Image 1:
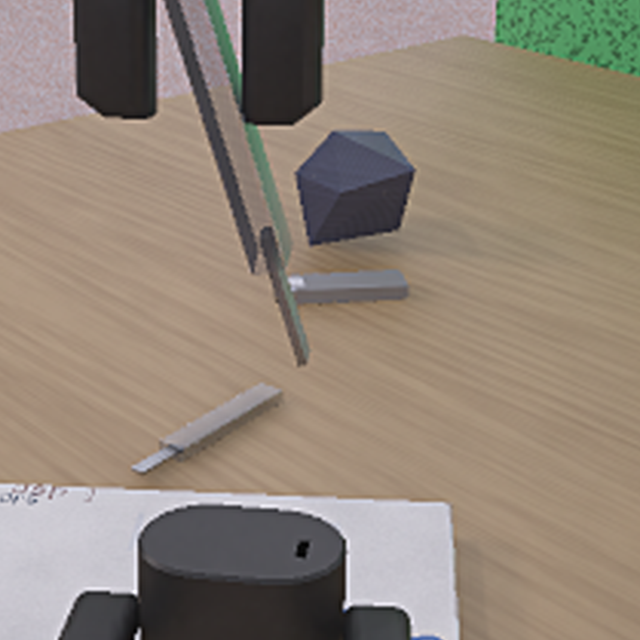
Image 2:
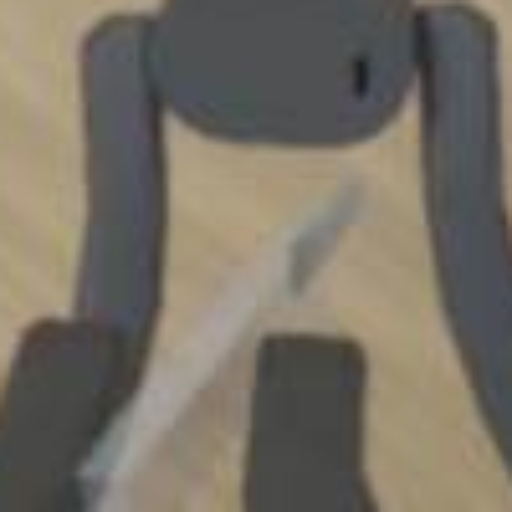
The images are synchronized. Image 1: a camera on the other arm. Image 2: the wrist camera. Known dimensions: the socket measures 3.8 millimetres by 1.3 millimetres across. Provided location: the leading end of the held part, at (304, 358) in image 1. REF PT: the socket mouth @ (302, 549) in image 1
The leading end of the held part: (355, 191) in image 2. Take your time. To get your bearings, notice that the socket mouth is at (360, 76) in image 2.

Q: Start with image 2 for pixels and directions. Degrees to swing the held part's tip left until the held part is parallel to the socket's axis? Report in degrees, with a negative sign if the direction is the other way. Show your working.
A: Tip at (355, 191)
30 mm back along its center line: (223, 368)
If it were straight, that would be at (347, 358)
The difference has a component of 124.5 px left
At about 14.48 px/mm, that's 124.5 / 14.48 = 8.6 mm
Its back end leans asin(8.6 / 30) = 17° that way, so its tip points right
Answer: 17
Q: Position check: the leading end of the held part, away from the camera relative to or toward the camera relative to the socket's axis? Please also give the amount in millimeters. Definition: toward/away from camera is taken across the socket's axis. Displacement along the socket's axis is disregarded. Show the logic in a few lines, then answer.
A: Image 2: tip at (355, 191), socket at (360, 76)
Image 1: tip at (304, 358), socket at (302, 549)
Let g be the gap along the axis, d the offset away from image 2's camera, and s the offset to the right in image 2
s ≈ 0.0 mm
In image 2 it looks 9.2 mm out along the axis: 0.33 g + 0.94 d = 9.2
In image 1 it looks 20.1 mm out along the axis: 0.86 g - 0.51 d - 0.06 s = 20.1
Solving: g = 24.1 mm, d = 1.3 mm
Answer: away, 1.3 mm
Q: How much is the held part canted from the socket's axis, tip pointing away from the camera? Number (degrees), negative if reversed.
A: -4
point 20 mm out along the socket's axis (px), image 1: (305, 388)
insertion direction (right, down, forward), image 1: [-0.01, 0.93, 0.36]
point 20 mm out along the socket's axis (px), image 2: (357, 158)
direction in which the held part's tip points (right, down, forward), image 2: [0.34, -0.26, 0.90]
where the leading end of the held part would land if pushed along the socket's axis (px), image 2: (359, 89)
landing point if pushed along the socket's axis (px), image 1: (300, 554)
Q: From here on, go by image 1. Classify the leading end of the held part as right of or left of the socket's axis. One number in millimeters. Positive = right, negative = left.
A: -0.2
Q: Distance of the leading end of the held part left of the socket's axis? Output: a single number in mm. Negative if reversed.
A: 0.2
